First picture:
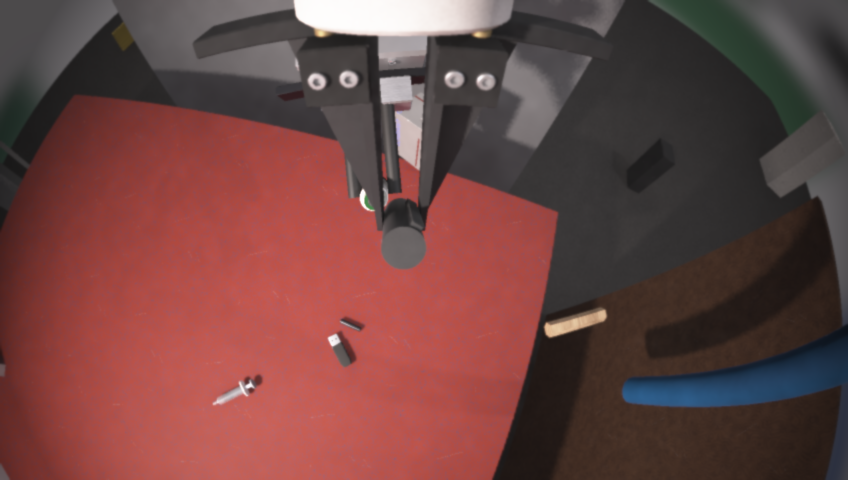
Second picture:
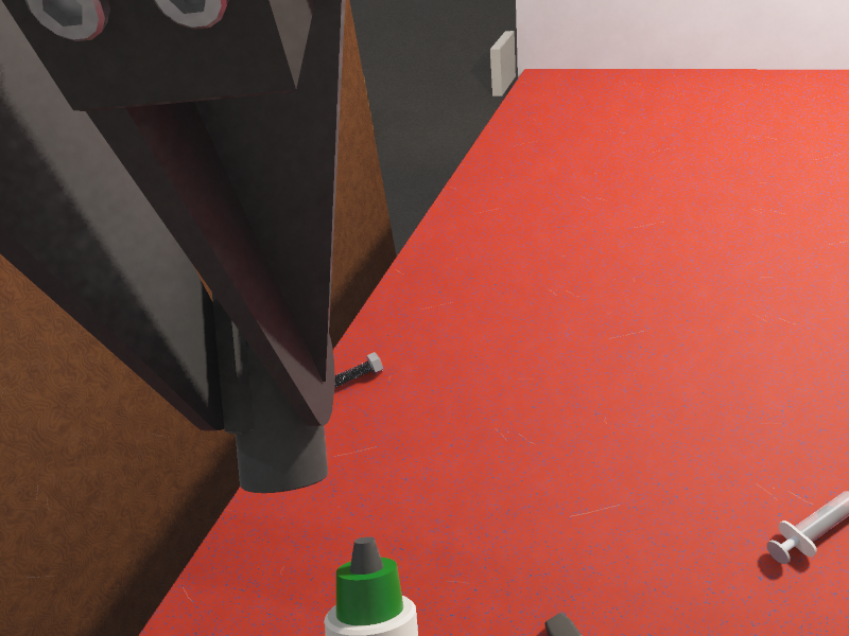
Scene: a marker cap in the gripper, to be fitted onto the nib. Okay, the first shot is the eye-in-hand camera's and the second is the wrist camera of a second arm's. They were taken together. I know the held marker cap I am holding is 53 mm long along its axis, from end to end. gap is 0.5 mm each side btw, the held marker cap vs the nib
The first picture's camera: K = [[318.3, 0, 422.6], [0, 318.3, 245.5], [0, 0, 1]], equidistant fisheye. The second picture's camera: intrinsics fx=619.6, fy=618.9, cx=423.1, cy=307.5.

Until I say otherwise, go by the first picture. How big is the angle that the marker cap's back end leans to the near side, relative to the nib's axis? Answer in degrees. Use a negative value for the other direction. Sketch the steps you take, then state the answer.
If it were straight, the marker cap would be seen about 17° from end-on
It's seen about 13° from end-on
Its back end leans 17 - 13 = 4° to the near side, so its leading end points to the far side
Answer: 4
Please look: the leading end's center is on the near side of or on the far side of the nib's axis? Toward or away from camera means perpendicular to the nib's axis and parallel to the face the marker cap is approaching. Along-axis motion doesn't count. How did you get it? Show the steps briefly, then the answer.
The first picture: leading end at [400, 213], nib at [372, 203]
The second picture: leading end at [284, 479], nib at [364, 540]
Let g be the gap along the axis, d the offset away from the first picture's camera, and s the offset to the right in the first picture
s ≈ 14.4 mm
In the first picture it looks 2.1 mm out along the axis: 0.26 g + 0.95 d - 0.16 s = 2.1
In the second picture it looks 12.1 mm out along the axis: 0.96 g + 0.28 d + 0.08 s = 12.1
Solving: g = 10.9 mm, d = 1.6 mm
Answer: Far side
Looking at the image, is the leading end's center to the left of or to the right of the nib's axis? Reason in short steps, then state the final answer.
Leading end at [400, 213], nib at [372, 203]
Gap along the axis ≈ 11.0 mm
Pushed straight on, it lands at [399, 207]
Its miss has a component of 26.8 px right
Scale that way ≈ 1.86 px/mm
Offset = 26.8 / 1.86 = 14.4 mm
Answer: Right
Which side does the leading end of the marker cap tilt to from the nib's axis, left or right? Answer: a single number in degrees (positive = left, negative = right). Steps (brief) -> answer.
Leading end at [400, 213]
50 mm back along its center line: [403, 245]
If it were straight, that would be at [404, 253]
The difference has a component of 1.4 px left
At about 2.79 px/mm, that's 1.4 / 2.79 = 0.5 mm
Its back end leans asin(0.5 / 50) = 1° that way, so its leading end points right
Answer: -1
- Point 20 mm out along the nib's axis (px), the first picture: [370, 214]
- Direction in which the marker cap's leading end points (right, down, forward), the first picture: [-0.09, -0.33, 0.94]
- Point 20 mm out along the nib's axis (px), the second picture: [354, 426]
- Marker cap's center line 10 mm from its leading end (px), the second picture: [280, 425]
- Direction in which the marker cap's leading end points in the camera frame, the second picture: [0.09, 1.00, 0.01]
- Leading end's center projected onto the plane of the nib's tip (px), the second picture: [289, 540]
